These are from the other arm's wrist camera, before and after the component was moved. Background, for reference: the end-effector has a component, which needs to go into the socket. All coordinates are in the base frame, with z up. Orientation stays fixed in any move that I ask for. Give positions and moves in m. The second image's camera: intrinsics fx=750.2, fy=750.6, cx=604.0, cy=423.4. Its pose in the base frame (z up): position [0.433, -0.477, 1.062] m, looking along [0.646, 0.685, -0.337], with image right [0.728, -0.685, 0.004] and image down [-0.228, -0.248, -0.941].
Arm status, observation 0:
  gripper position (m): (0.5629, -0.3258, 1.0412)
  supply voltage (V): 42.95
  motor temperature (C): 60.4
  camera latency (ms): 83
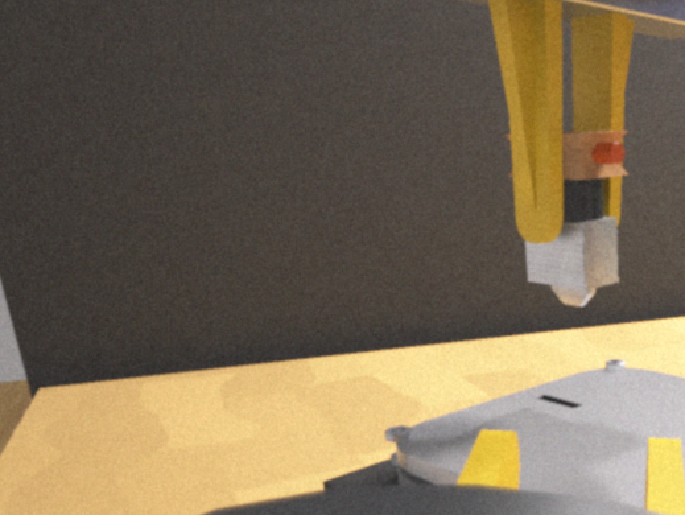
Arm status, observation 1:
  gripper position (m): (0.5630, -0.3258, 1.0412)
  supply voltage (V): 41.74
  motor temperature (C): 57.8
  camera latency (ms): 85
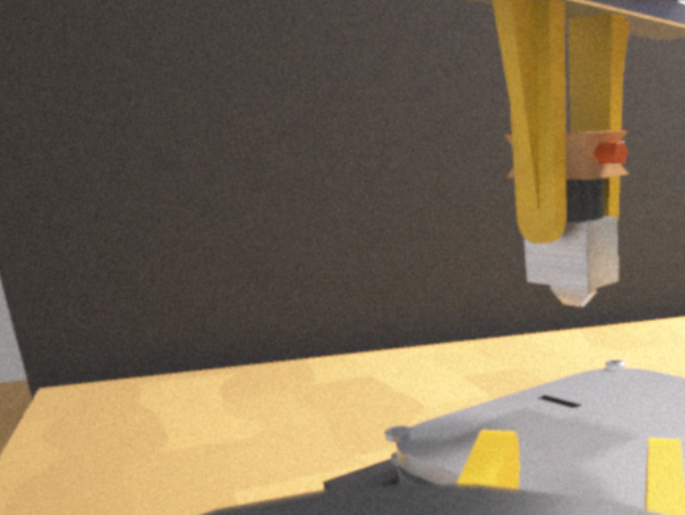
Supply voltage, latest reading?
41.74 V
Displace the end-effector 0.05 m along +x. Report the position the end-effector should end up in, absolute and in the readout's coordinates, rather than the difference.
(0.6130, -0.3258, 1.0412)
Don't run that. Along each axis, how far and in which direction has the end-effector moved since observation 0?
(0.0001, 0.0000, 0.0000)
